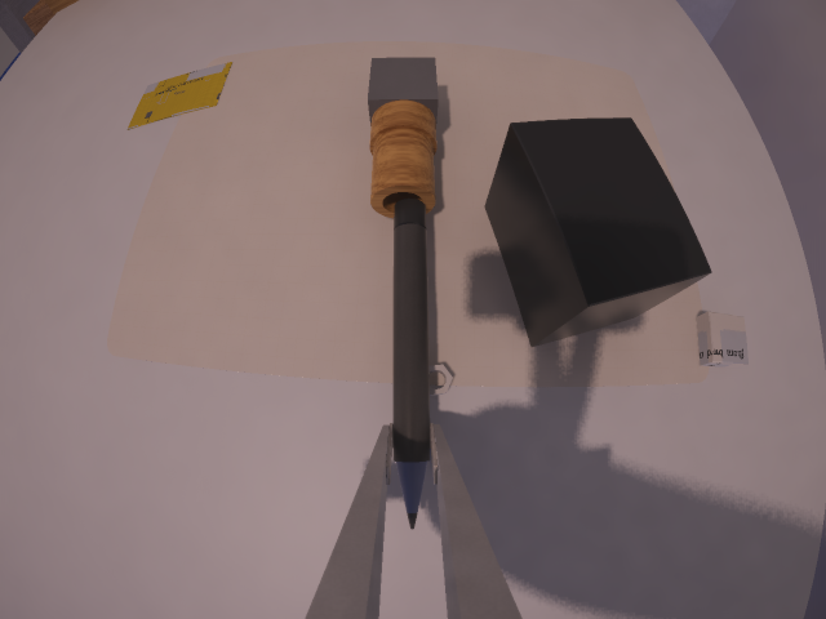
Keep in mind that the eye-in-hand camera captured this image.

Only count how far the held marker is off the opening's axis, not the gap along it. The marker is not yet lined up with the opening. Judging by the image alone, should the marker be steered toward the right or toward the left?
Toward the left
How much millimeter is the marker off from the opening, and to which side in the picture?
3 mm to the right
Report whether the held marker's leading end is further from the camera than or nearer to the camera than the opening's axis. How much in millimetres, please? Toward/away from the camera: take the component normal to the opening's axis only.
further, 2 mm
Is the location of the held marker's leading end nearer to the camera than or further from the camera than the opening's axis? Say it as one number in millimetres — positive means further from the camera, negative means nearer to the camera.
2
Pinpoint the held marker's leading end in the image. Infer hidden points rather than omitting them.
[409, 205]
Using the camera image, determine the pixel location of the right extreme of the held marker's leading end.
[423, 205]
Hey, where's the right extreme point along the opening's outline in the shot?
[423, 203]
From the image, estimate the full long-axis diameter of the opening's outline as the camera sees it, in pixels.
41 px
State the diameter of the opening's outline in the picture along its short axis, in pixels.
22 px
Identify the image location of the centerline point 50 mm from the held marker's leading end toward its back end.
[410, 303]
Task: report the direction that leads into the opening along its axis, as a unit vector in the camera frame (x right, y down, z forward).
[-0.01, -0.96, 0.29]
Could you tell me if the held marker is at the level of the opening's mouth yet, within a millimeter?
yes
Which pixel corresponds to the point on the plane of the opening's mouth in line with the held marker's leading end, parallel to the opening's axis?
[409, 205]
